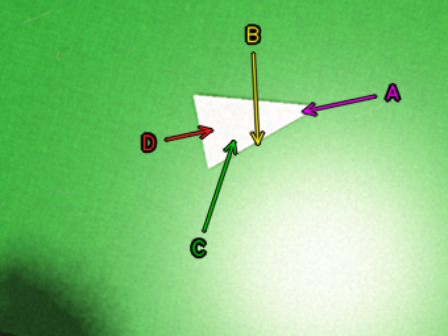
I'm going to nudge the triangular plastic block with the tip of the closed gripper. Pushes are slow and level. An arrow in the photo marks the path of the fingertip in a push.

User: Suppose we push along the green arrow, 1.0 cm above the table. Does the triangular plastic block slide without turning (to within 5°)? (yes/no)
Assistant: no
